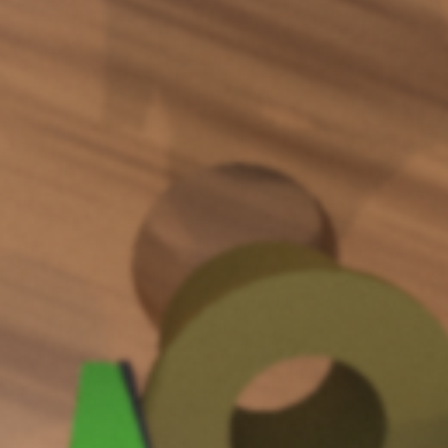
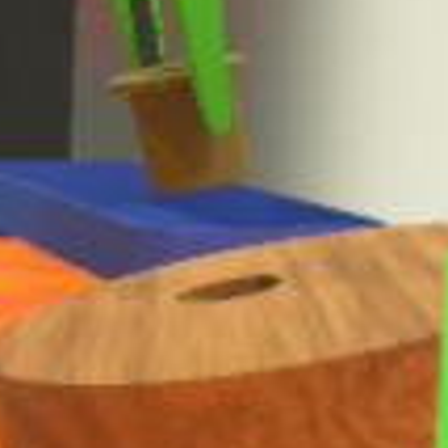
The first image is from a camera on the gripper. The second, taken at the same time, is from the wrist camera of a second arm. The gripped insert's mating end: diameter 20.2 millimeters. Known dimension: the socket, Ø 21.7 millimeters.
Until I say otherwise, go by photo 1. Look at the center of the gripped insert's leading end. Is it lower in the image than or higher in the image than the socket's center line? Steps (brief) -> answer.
Leading end at (265, 345), socket at (235, 264)
Gap along the axis ≈ 22.5 mm
Pushed straight in, it lands at (242, 287)
Its miss has a component of 22.3 px down in the image
Scale that way ≈ 9.27 px/mm
Offset = 22.3 / 9.27 = 2.4 mm
So: lower

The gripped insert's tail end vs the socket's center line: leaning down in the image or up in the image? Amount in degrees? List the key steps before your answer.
Leading end at (265, 345)
20 mm back along its center line: (303, 422)
If it were straight, that would be at (292, 412)
The difference has a component of 10.8 px down in the image
At about 11.58 px/mm, that's 10.8 / 11.58 = 0.9 mm
Its tail end leans asin(0.9 / 20) = 3° that way, so its leading end points up in the image
So: 3° down

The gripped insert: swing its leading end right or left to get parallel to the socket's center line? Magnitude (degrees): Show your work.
Leading end at (265, 345)
20 mm back along its center line: (303, 422)
If it were straight, that would be at (292, 412)
The difference has a component of 11.5 px right
At about 12.25 px/mm, that's 11.5 / 12.25 = 0.9 mm
Its tail end leans asin(0.9 / 20) = 3° that way, so its leading end points left
So: 3° right
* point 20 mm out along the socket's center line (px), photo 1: (255, 313)
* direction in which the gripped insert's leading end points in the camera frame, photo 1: [0.00, -0.32, 0.95]
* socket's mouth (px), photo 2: (229, 288)
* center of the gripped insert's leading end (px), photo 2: (199, 179)
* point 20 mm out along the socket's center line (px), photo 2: (211, 189)
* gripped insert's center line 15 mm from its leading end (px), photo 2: (184, 104)
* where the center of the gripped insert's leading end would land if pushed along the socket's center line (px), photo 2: (219, 292)

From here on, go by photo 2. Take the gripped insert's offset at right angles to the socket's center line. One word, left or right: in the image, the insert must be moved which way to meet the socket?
right

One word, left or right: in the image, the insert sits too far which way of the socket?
left
